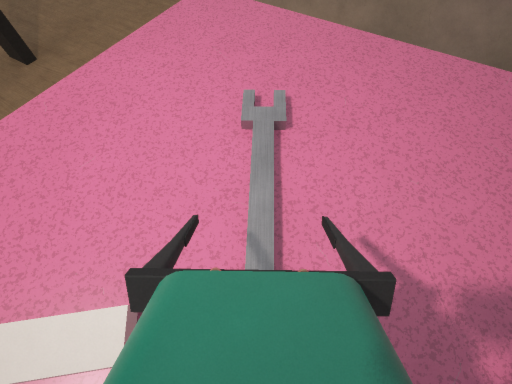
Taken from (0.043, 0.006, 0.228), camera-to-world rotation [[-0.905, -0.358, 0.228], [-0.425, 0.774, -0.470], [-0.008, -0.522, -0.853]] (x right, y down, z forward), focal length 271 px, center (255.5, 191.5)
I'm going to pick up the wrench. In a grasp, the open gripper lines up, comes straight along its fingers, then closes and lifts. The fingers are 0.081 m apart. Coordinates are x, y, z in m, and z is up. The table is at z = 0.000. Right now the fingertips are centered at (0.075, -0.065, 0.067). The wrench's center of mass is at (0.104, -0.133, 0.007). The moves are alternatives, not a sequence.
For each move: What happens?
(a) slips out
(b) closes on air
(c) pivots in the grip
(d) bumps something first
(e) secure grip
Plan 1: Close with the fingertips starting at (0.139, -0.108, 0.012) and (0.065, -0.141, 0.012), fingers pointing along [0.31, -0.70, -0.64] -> e
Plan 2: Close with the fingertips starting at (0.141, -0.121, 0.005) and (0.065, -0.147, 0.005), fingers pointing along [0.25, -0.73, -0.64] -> e
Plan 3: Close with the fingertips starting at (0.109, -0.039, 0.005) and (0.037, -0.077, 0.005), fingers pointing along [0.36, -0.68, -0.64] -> c
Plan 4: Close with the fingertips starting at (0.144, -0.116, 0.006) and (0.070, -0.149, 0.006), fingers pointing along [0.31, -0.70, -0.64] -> e
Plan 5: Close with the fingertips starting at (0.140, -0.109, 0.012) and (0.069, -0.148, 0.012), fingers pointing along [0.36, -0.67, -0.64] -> e
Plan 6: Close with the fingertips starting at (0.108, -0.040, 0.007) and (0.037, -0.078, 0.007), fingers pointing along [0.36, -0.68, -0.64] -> c
